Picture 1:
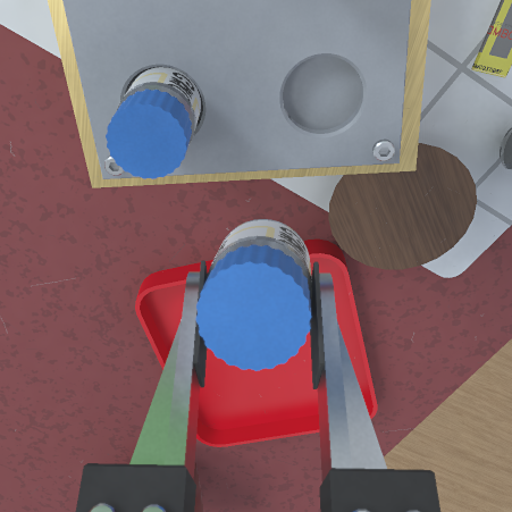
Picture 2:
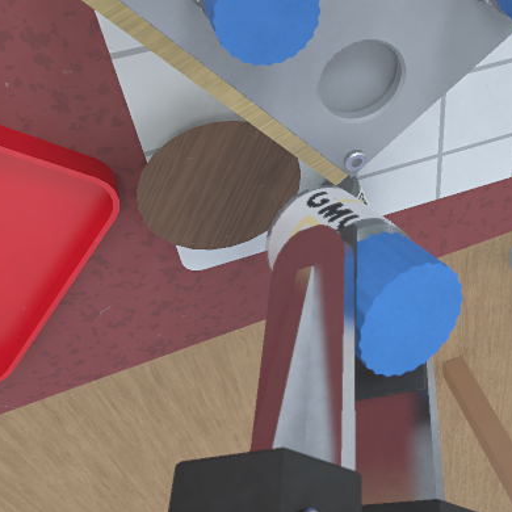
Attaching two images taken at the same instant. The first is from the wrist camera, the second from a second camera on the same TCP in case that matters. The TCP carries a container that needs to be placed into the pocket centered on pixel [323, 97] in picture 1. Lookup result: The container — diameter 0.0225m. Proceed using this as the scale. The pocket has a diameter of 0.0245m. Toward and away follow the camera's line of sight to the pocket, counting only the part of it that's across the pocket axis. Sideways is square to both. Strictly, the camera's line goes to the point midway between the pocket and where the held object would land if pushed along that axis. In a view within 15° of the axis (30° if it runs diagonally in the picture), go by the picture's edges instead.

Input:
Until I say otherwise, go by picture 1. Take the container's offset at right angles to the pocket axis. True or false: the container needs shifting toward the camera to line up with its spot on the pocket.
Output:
True
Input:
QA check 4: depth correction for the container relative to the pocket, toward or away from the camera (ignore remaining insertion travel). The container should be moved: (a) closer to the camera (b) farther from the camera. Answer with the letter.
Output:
a
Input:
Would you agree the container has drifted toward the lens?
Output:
No
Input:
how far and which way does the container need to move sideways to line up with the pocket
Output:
21.4 mm right
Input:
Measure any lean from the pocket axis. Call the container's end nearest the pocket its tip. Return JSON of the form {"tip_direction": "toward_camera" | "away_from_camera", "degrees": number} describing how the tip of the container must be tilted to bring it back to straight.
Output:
{"tip_direction": "toward_camera", "degrees": 19}
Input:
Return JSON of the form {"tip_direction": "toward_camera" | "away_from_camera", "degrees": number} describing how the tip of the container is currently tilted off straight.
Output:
{"tip_direction": "away_from_camera", "degrees": 19}
